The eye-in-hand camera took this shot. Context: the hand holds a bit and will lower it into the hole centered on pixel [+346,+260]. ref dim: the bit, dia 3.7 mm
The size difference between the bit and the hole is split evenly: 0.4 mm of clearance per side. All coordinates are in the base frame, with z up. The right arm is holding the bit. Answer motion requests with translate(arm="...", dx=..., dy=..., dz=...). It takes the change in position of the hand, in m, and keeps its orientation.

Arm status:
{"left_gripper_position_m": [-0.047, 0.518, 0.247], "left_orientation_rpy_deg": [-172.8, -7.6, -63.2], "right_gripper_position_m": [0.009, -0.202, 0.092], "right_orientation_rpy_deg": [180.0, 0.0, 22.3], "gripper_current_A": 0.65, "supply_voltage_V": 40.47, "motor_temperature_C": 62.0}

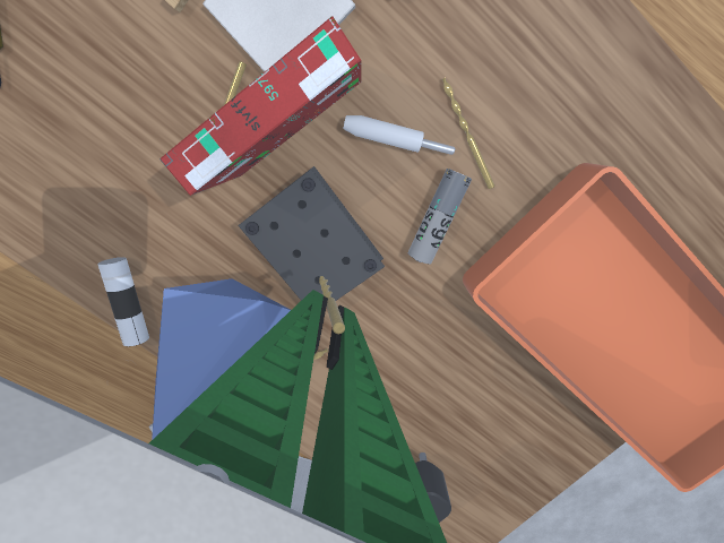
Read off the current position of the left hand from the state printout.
[-0.047, 0.518, 0.247]
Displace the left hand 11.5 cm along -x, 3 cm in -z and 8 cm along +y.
translate(arm="left", dx=-0.115, dy=0.080, dz=-0.030)
